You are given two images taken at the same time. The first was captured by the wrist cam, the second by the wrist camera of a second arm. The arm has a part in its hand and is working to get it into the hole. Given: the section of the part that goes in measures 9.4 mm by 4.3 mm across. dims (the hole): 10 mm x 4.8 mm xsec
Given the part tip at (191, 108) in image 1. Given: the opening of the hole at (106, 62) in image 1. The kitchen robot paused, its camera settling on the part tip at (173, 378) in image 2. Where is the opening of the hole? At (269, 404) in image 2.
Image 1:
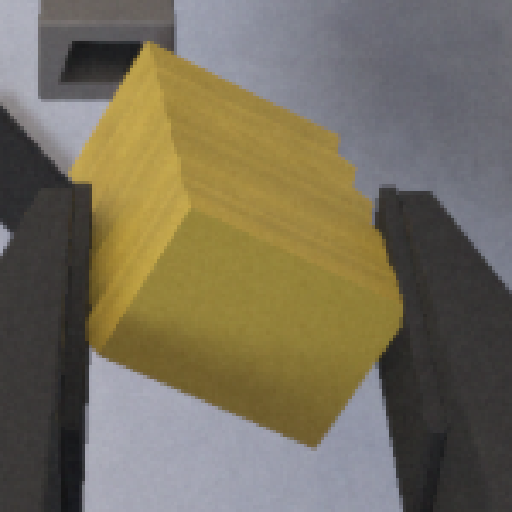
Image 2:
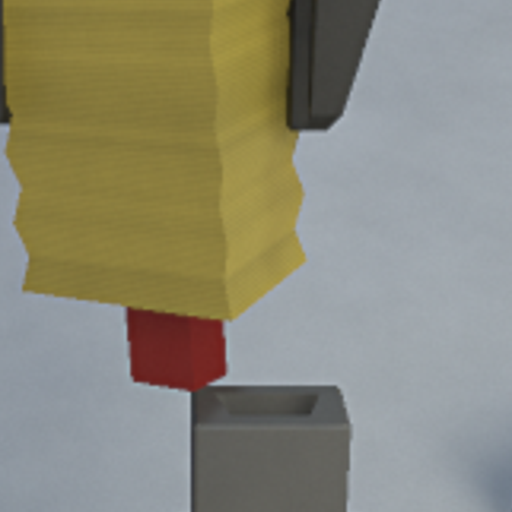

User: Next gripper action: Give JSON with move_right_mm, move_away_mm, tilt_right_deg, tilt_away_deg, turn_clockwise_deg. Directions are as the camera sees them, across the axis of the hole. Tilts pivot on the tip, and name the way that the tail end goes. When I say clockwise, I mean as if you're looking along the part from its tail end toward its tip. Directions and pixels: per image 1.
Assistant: {"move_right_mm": -8.5, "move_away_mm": -5.5, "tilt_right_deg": -4, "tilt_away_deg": 0, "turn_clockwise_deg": -29}
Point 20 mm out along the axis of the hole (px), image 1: (105, 154)
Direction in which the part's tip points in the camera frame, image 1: [-0.09, -0.31, 0.95]
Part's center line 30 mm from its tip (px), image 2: (149, 71)
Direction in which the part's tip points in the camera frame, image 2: [0.07, 0.93, 0.37]
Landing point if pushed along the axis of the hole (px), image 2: (173, 382)
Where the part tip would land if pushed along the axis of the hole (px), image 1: (190, 106)
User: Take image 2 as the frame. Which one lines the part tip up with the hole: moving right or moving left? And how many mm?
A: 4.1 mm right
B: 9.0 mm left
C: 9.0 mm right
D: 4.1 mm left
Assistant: C
